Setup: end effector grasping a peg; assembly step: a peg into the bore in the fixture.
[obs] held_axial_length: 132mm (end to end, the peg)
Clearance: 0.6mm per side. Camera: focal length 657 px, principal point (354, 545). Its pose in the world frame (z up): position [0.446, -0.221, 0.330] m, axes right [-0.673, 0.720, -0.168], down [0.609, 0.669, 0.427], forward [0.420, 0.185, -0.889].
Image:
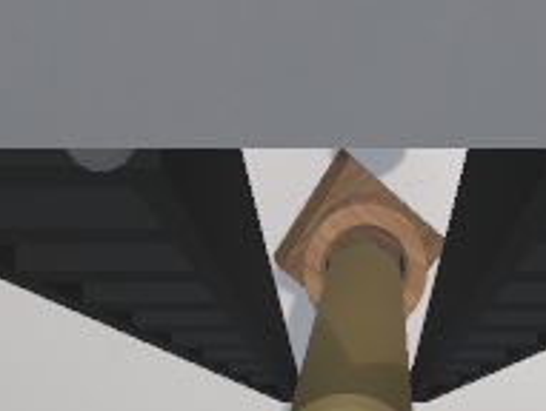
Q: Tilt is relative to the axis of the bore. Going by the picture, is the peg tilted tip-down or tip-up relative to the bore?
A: tip-up
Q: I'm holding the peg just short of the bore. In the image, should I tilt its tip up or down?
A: Down
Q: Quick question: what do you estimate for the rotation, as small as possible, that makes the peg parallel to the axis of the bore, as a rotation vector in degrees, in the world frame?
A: [1, -4, 1]
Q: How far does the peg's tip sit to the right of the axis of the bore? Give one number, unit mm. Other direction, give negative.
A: -1
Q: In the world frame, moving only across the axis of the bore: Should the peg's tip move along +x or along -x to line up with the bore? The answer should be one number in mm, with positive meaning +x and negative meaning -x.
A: -3
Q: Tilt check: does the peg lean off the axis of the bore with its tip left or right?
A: Right
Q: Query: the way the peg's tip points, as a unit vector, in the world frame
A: [-0.06, -0.23, -0.97]
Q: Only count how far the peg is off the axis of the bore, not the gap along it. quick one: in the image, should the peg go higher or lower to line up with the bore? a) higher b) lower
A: a
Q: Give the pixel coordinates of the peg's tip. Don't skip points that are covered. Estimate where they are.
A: (363, 284)
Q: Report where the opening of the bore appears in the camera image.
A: (365, 273)
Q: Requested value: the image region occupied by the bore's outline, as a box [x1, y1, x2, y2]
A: [325, 229, 405, 314]
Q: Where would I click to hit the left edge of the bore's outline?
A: (325, 273)
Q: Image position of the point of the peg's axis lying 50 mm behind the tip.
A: (359, 330)
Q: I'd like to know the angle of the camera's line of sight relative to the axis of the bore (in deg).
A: 11 degrees
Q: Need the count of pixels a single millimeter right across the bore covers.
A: 2.7
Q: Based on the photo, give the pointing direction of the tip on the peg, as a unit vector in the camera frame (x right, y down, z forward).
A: [0.04, -0.60, 0.80]
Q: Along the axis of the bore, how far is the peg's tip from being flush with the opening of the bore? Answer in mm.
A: Can't tell exactly from nearly end-on: roughly 0 to 27 mm. A look from the side would help.
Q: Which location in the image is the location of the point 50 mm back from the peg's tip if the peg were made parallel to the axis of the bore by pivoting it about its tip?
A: (365, 318)
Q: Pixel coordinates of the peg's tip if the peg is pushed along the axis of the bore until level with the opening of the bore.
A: (363, 283)
